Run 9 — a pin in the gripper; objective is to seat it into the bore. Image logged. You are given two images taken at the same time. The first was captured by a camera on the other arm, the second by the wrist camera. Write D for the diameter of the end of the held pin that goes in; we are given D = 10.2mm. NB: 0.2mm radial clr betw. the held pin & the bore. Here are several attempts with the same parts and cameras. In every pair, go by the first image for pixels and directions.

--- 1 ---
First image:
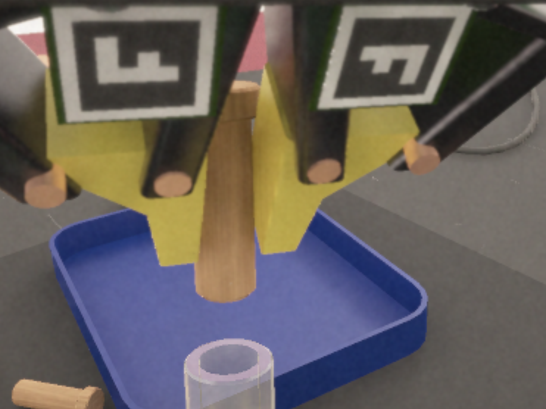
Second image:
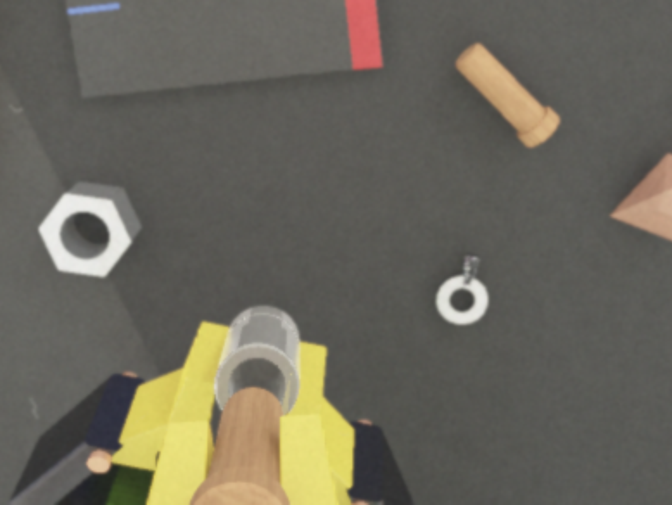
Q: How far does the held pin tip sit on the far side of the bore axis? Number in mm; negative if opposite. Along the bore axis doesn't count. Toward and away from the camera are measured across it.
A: 0

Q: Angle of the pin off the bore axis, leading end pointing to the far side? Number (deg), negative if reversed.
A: 0

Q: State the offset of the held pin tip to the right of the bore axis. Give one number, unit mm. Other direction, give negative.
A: 0
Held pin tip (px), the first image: (226, 292)
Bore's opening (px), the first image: (228, 359)
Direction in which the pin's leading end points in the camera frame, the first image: [0.00, 0.97, 0.24]

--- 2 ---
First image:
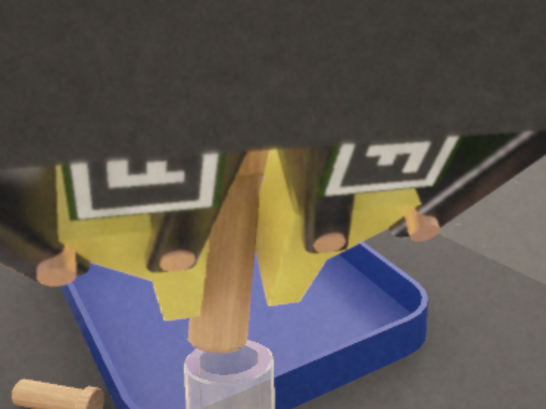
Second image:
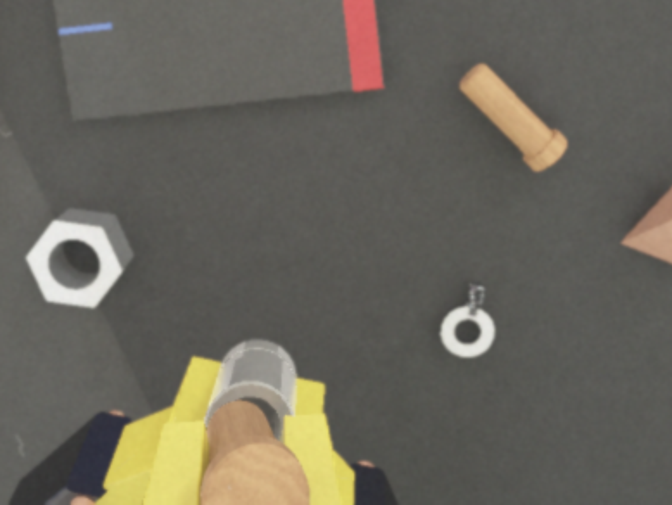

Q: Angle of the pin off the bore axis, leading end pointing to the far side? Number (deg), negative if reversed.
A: -10

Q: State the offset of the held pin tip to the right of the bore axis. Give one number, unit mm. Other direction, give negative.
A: -2
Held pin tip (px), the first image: (217, 345)
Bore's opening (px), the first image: (228, 359)
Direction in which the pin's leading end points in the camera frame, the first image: [-0.09, 0.99, 0.05]

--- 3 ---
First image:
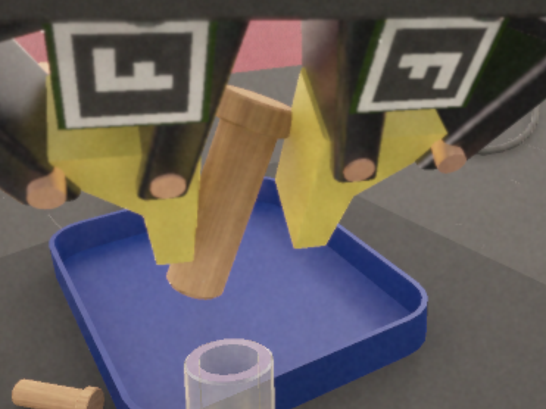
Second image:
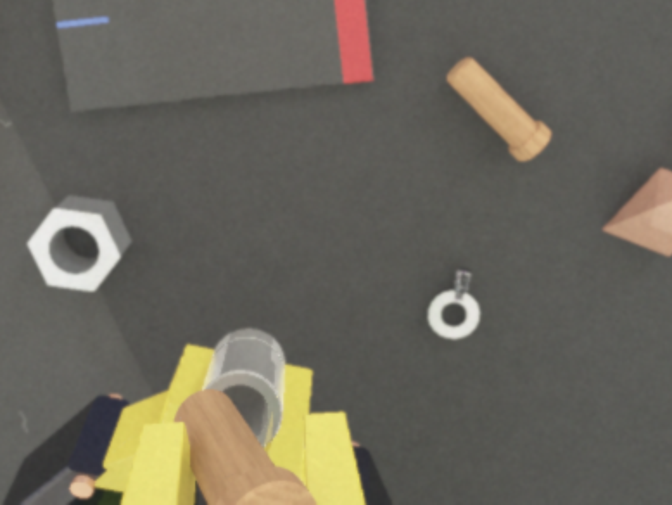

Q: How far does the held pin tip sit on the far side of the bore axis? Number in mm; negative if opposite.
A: 4

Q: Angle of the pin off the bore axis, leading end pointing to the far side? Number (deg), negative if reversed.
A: -1

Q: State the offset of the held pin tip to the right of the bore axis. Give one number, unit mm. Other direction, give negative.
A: -6
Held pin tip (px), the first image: (193, 288)
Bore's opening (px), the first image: (228, 359)
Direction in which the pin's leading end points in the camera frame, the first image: [-0.34, 0.93, 0.15]
